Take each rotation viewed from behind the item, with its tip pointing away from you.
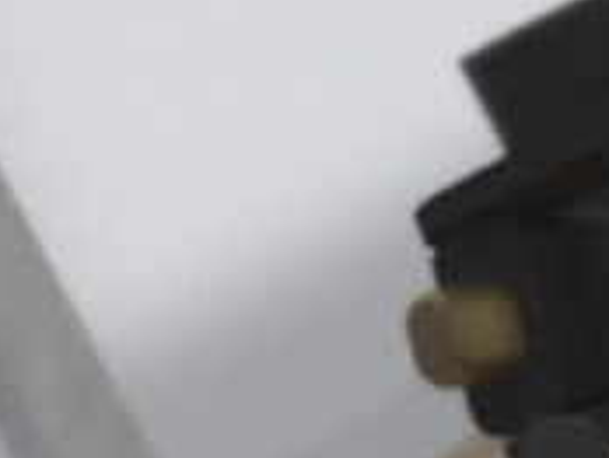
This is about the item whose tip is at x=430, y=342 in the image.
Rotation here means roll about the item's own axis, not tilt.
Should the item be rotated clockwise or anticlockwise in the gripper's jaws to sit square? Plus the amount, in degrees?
8.0° clockwise

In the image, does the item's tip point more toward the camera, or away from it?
Toward

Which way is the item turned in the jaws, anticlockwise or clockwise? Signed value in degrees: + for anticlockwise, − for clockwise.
8.0
